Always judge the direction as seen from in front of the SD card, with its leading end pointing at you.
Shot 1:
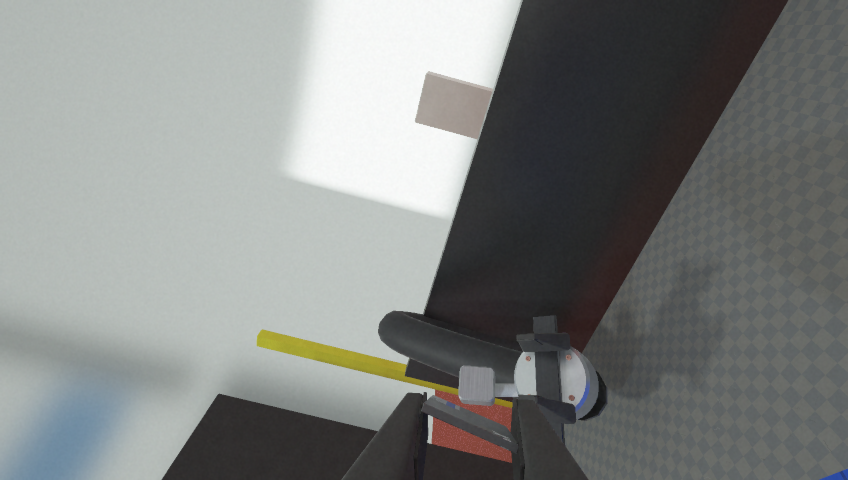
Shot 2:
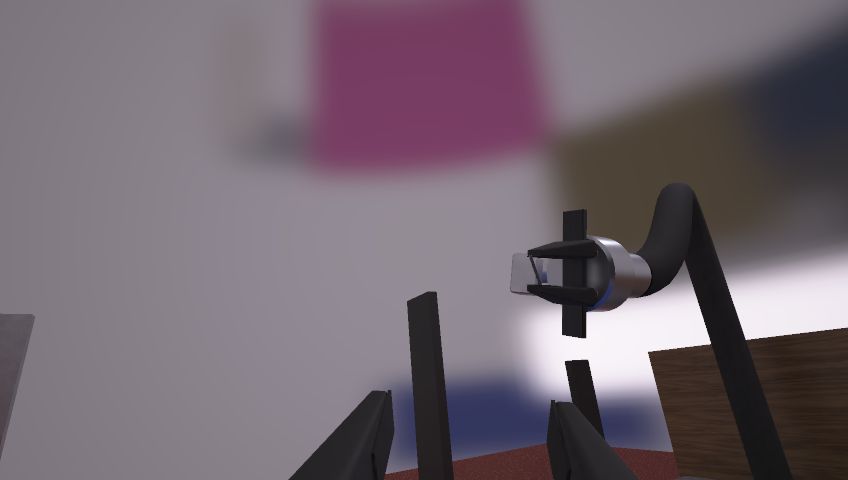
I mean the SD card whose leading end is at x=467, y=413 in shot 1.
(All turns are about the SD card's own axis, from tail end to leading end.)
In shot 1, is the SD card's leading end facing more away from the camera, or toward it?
Away
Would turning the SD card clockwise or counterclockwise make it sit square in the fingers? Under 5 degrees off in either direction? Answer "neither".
Clockwise
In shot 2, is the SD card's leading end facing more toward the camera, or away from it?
Toward
